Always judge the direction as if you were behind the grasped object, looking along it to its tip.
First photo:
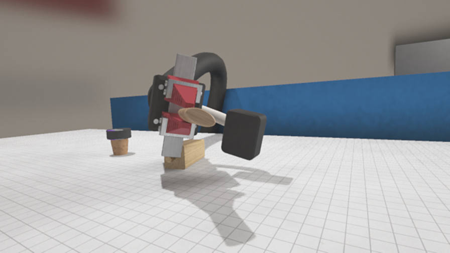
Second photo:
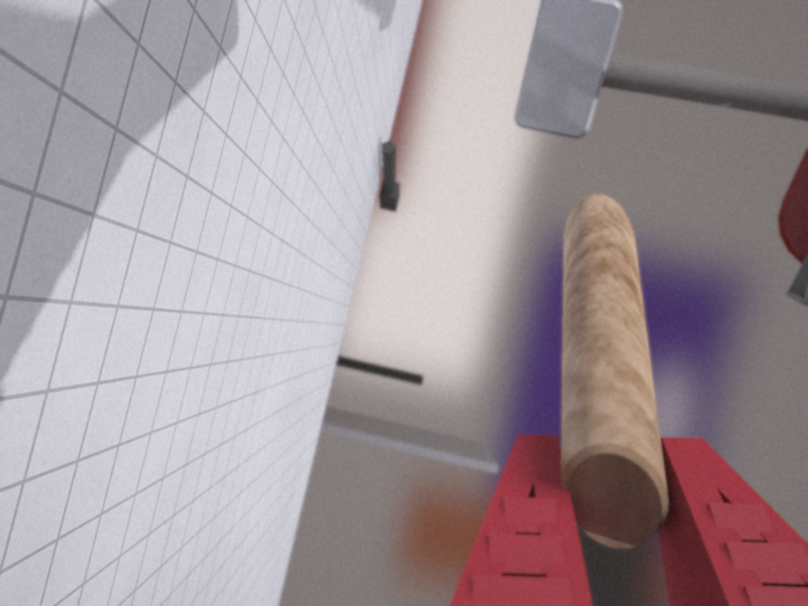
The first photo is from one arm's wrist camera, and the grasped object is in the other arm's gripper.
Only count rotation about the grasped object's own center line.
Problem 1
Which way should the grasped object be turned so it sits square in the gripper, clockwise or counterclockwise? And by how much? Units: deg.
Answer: Clockwise, 14.5°
